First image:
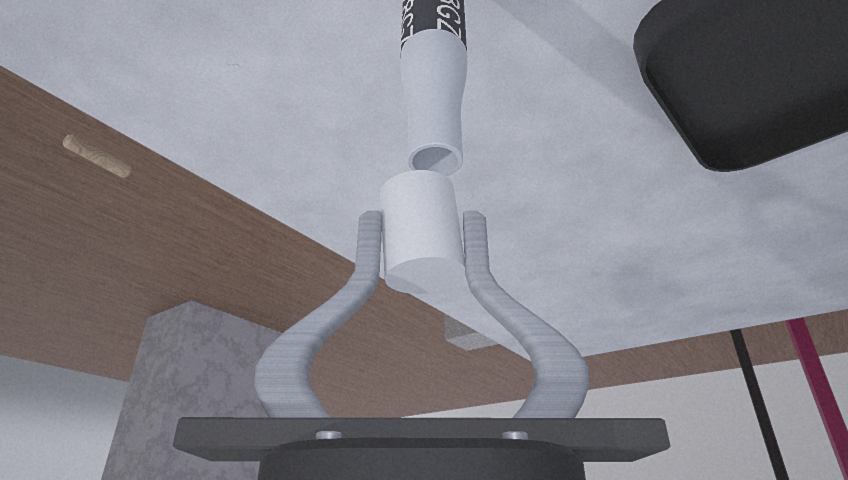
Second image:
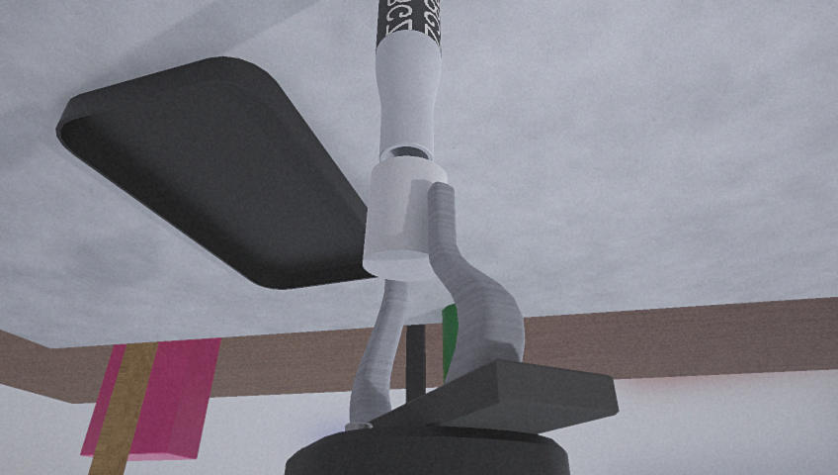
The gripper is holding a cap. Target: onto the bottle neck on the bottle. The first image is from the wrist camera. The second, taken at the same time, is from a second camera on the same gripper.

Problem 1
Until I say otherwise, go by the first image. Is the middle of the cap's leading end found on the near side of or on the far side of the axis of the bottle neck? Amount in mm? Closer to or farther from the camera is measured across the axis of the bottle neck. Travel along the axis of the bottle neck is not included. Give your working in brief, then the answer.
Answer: The first image: leading end at (417,192), bottle neck at (435,161)
The second image: leading end at (408,177), bottle neck at (406,161)
Let g be the gap along the axis, d the offset away from the first image's camera, and s the offset to the right in the first image
s ≈ -5.3 mm
In the first image it looks 8.7 mm out along the axis: 0.78 g + 0.63 d + 0.01 s = 8.7
In the second image it looks 0.8 mm across the axis (right is positive): -0.92 d - 0.38 s = 0.8
Solving: g = 10.2 mm, d = 1.3 mm
Answer: far side, 1.3 mm
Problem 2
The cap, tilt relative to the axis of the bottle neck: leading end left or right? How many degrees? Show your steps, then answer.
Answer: Leading end at (417,192)
20 mm back along its center line: (423,252)
If it were straight, that would be at (416,252)
The difference has a component of 6.6 px right
At about 3.68 px/mm, that's 6.6 / 3.68 = 1.8 mm
Its tail end leans asin(1.8 / 20) = 5° that way, so its leading end points left
Answer: left, 5 degrees
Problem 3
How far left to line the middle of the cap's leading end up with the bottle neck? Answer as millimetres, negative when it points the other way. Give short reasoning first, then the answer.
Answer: Leading end at (417,192), bottle neck at (435,161)
Gap along the axis ≈ 10.1 mm
Pushed straight on, it lands at (417,164)
Its miss has a component of 17.8 px left
Scale that way ≈ 3.33 px/mm
Offset = 17.8 / 3.33 = 5.3 mm
Answer: -5.3
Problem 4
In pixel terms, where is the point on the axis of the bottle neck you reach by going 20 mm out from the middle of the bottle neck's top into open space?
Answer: (435,218)
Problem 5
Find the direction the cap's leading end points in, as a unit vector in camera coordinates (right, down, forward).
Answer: [-0.09, -0.86, 0.50]
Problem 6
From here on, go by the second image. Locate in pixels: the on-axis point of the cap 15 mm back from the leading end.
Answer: (406,224)
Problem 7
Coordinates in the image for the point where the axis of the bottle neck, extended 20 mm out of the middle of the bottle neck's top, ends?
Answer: (405,217)
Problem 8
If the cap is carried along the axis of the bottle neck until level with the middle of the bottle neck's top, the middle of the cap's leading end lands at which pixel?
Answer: (409,149)
